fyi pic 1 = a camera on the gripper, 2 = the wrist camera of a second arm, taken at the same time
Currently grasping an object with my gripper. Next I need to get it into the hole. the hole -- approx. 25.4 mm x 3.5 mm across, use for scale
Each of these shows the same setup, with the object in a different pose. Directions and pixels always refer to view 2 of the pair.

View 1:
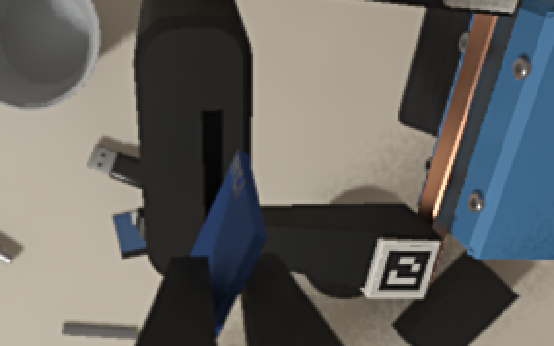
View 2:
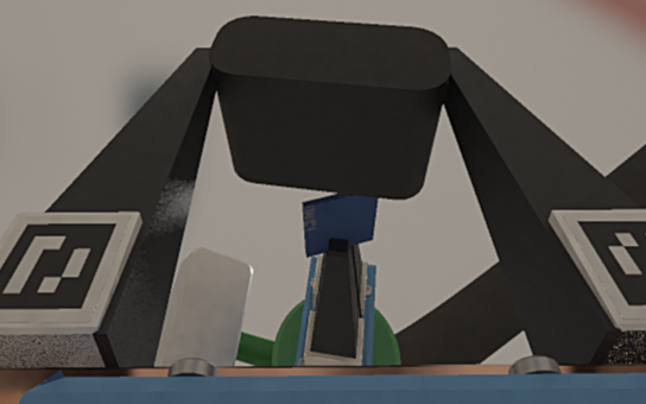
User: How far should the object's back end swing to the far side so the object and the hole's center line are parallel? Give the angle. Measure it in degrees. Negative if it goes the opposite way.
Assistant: 0

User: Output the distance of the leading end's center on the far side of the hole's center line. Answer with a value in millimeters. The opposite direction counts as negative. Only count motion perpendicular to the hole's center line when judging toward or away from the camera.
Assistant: -0.2

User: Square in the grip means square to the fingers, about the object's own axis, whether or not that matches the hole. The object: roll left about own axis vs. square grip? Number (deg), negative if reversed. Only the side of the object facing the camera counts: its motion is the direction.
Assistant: -23

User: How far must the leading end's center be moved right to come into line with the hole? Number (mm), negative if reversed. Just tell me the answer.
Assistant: -2.2

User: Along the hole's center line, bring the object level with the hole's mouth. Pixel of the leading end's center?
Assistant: (341, 174)

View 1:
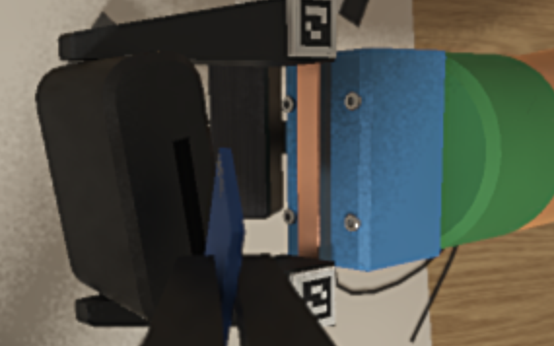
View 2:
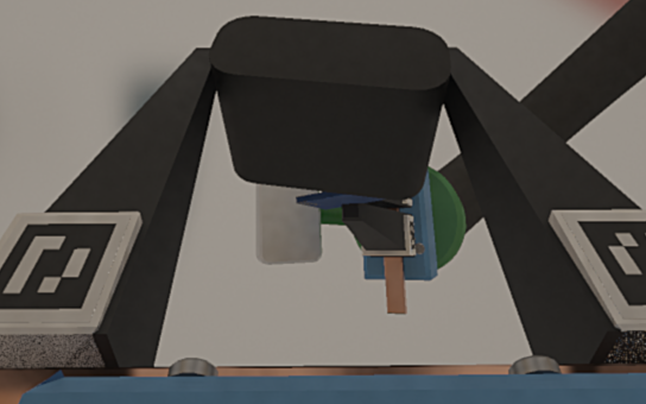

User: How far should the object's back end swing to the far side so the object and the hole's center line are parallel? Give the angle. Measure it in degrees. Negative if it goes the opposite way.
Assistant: -28

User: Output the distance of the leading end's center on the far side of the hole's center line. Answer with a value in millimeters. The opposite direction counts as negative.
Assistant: 1.9

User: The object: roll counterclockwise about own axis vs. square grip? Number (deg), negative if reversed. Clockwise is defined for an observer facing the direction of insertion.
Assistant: -8

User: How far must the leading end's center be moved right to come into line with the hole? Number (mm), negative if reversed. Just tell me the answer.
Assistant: 0.6

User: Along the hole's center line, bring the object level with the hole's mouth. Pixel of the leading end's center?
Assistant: (332, 168)

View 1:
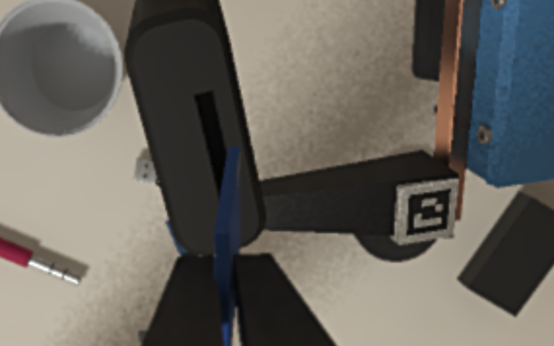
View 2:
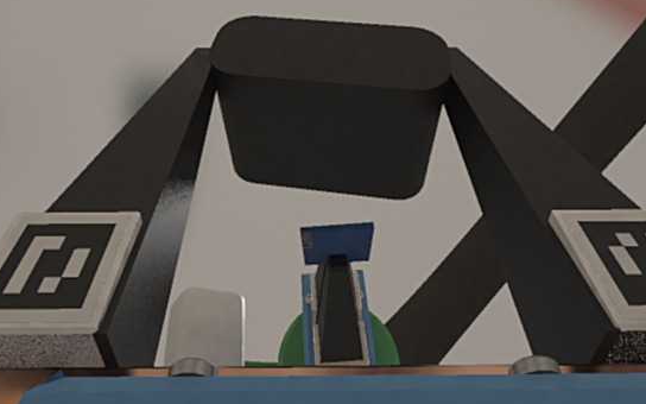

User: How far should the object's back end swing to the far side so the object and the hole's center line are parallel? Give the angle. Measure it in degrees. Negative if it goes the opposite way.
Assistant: -7

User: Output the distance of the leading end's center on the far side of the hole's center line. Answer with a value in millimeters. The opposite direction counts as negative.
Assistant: -1.7

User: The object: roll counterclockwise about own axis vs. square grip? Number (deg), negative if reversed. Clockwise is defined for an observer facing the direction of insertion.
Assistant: 0

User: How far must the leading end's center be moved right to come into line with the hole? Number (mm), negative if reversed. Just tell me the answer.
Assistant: -1.2

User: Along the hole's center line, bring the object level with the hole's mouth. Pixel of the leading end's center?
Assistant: (338, 179)
